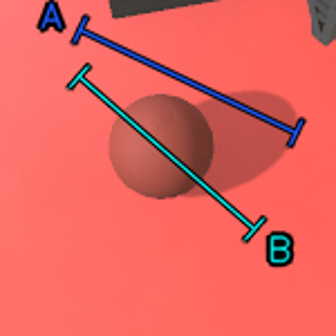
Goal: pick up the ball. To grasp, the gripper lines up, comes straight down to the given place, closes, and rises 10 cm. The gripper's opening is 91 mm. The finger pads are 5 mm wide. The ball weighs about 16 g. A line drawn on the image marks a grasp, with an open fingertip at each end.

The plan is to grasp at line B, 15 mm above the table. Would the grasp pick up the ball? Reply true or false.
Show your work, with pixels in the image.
Open fingertips: (79, 76) and (254, 229)
Way in: clear.
The fingers overlap it by 22 mm from their tips.
Width at the pads: 37 mm
Once gripped, the pads press on it head-on.
Weight: about 16 g
Center of mass: (161, 146), 1 mm horizontally from the middle of where it's gripped
The pads can hold that.
Answer: true
